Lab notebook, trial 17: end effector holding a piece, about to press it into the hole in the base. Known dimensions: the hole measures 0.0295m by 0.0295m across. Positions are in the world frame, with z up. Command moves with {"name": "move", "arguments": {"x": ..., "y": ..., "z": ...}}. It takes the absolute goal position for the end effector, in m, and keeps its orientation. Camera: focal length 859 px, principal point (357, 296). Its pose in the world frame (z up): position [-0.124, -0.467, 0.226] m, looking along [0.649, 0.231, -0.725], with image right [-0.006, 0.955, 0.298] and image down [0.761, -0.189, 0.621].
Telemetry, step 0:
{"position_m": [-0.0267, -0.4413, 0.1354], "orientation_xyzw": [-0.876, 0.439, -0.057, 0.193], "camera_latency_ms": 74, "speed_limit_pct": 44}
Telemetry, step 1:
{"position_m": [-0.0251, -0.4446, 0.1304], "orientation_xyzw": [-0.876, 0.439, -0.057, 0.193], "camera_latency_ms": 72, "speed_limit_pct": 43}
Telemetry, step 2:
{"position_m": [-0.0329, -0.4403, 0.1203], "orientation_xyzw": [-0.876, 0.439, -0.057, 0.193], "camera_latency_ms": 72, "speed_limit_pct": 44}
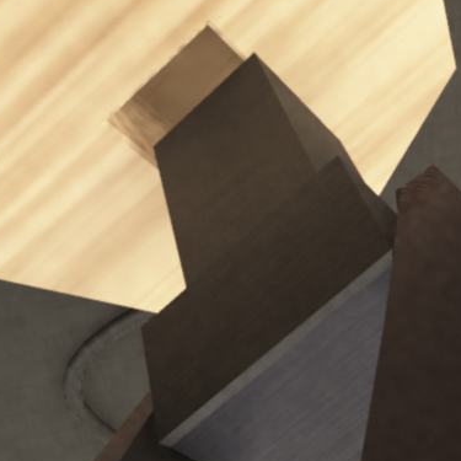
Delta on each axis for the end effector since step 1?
[-0.0078, 0.0043, -0.0101]

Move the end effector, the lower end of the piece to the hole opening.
{"name": "move", "arguments": {"x": -0.0347, "y": -0.4477, "z": 0.1121}}
